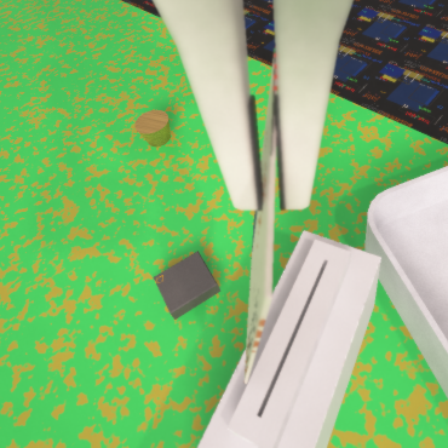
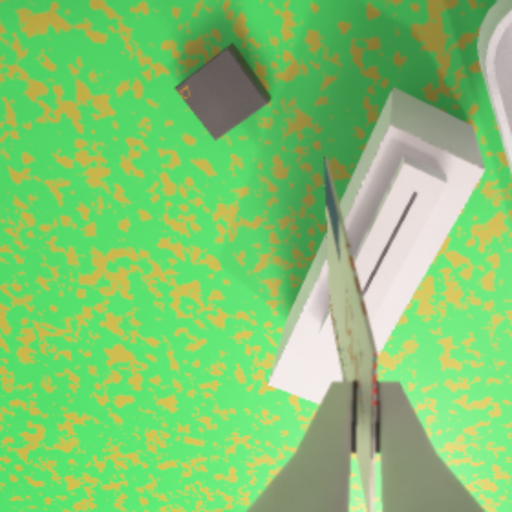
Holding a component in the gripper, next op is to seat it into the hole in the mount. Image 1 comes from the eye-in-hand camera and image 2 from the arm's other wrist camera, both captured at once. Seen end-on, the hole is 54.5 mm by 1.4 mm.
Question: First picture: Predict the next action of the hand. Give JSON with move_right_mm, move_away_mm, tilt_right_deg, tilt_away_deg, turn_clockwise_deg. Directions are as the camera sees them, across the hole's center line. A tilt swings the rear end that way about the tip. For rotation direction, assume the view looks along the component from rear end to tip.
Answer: {"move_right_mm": 11.3, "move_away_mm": -14.8, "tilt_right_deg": -10, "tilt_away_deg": 10, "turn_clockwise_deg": 24}
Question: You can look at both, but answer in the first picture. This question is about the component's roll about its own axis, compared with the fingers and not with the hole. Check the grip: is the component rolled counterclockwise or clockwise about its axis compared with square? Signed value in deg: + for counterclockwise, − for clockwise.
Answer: 0
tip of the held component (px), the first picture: [250, 295]
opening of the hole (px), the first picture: [296, 329]
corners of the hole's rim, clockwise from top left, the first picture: [323, 261], [327, 262], [262, 414], [258, 412]
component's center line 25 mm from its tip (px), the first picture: [254, 269]
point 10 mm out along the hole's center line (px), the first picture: [293, 318]
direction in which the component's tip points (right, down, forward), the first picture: [-0.10, 0.57, 0.81]
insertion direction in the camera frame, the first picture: [0.11, 0.66, 0.75]
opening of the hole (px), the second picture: [377, 265]
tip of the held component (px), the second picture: [328, 238]
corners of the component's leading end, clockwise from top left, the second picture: [323, 160], [327, 160], [331, 305], [329, 305]
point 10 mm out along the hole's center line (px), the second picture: [376, 280]
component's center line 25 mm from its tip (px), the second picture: [337, 284]
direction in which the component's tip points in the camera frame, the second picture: [-0.15, -0.62, 0.77]
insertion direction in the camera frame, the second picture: [0.06, -0.54, 0.84]
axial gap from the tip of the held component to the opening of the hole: 4 mm
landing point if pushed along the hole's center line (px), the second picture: [329, 233]
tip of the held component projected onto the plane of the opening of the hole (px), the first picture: [252, 299]
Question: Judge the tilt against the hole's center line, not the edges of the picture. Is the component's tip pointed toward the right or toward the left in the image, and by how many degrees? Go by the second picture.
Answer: Toward the left, 13°
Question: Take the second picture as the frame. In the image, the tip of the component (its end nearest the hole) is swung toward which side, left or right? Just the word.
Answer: left
